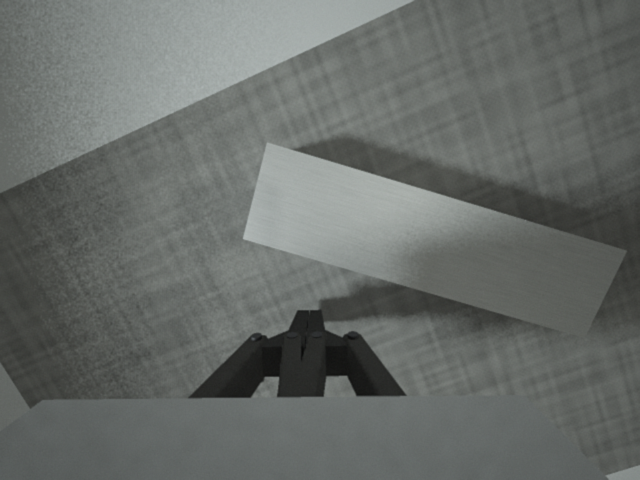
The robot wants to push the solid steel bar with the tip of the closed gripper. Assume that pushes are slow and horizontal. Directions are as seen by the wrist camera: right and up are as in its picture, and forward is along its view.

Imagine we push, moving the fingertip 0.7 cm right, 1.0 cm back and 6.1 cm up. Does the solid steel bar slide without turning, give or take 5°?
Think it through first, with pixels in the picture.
The push goes from [309, 321] to [322, 206].
In the picture, it goes mostly up.
The center of mass is at [421, 239].
The push's line passes left of the center of mass.
Pushing up, left of the center of mass, turns it clockwise.
Answer: No
